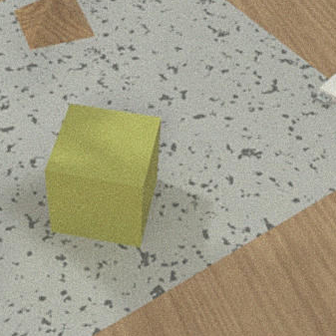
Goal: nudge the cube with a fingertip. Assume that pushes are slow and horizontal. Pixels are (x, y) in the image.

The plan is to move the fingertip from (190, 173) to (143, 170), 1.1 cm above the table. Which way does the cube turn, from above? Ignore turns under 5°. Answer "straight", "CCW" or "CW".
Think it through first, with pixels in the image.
In the image, it goes mostly left.
The center of mass is at (105, 175). Projected to the push's height, it's at (105, 193).
The push's line passes above the center of mass.
Pushing left, above the center of mass, turns it counterclockwise.
Answer: CCW
